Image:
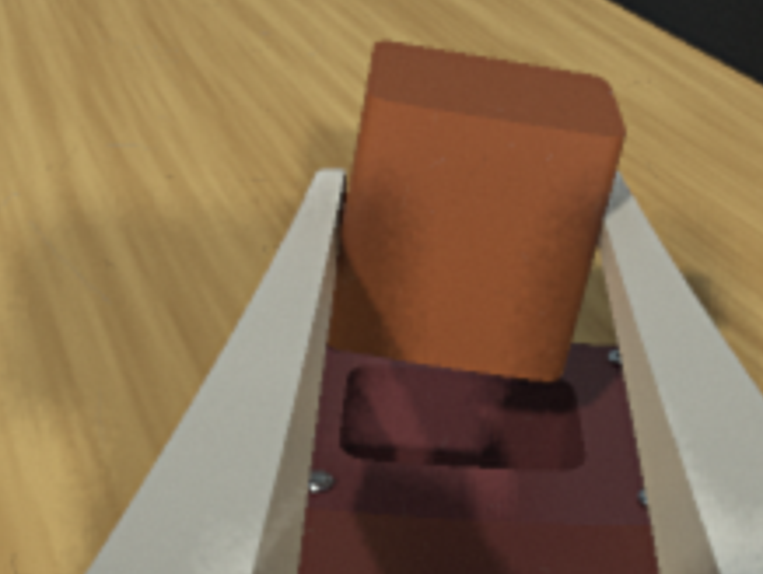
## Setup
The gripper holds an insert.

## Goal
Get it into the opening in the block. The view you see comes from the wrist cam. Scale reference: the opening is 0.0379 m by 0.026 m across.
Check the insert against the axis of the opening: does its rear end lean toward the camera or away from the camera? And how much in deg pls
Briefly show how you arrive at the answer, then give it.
Bottom at [444, 323]
30 mm back along its center line: [481, 150]
If it were straight, that would be at [461, 148]
The difference has a component of 0.8 px away from the camera
At about 2.85 px/mm, that's 0.8 / 2.85 = 0.3 mm
Its rear end leans asin(0.3 / 30) = 1° that way, so its bottom points toward the camera
Answer: Away, 1 deg
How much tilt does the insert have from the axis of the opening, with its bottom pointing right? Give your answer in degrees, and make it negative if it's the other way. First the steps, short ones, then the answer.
Bottom at [444, 323]
30 mm back along its center line: [481, 150]
If it were straight, that would be at [461, 148]
The difference has a component of 20.4 px right
At about 7.0 px/mm, that's 20.4 / 7.0 = 2.9 mm
Its rear end leans asin(2.9 / 30) = 6° that way, so its bottom points left
Answer: -6
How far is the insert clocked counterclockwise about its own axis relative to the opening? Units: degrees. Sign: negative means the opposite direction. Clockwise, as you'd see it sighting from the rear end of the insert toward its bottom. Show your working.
Across its bottom, its midline runs from [328, 305] to [558, 339]
Matched to the opening, that would run from [328, 305] to [558, 339]
So it's rolled about 0°
Answer: 0
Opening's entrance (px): [462, 416]
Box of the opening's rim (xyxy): [336, 363, 588, 472]
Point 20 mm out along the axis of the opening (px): [474, 313]
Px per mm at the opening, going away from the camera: 3.6
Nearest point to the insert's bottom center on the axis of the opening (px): [472, 326]
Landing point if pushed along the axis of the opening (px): [434, 414]
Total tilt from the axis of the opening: 6 deg
